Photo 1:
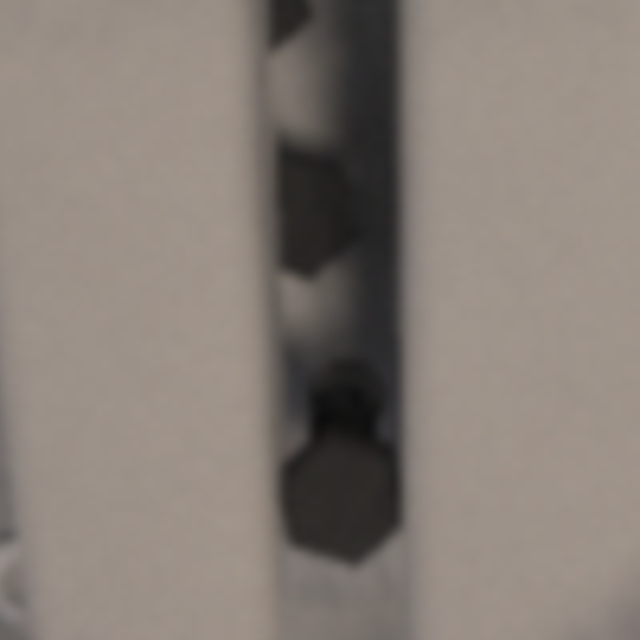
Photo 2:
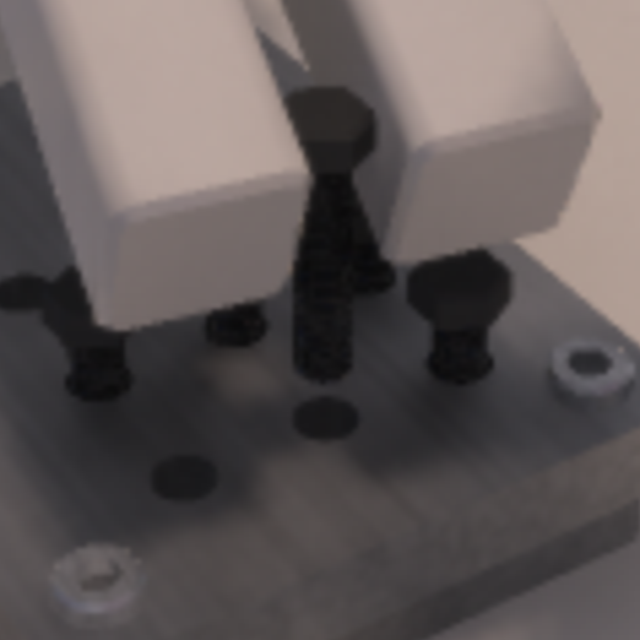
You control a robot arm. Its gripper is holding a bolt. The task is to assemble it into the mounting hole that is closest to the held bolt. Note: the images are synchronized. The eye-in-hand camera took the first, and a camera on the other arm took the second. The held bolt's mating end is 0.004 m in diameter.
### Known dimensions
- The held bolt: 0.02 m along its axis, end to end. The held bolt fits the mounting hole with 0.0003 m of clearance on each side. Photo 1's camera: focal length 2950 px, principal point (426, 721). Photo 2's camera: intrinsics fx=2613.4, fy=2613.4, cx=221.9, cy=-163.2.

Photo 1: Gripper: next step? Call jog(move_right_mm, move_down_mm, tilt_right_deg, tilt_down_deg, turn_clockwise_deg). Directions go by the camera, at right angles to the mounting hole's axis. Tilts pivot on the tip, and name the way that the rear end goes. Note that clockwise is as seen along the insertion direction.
jog(0.1, -0.1, -1, 1, 0)
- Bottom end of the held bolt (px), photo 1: (343, 415)
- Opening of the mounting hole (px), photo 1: (347, 396)
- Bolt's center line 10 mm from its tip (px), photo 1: (342, 456)
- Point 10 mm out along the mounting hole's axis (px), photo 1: (342, 438)
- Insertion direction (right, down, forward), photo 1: [0.00, -0.33, 0.94]
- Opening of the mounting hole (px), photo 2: (325, 418)
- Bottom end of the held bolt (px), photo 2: (323, 367)
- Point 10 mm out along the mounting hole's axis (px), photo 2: (322, 298)
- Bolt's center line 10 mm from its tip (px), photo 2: (322, 241)
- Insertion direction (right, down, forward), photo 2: [0.04, 0.89, 0.45]
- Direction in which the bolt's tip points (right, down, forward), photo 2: [0.02, 0.90, 0.43]
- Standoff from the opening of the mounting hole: 4.4 mm
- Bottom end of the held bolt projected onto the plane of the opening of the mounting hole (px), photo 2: (324, 419)
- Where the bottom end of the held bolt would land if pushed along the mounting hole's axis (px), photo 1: (345, 397)
